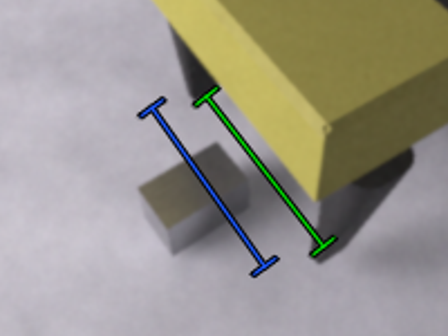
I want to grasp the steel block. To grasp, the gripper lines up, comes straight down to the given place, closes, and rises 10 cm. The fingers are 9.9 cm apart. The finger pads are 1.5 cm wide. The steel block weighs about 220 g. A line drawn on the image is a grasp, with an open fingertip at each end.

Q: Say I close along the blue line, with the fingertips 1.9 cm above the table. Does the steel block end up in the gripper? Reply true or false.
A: true
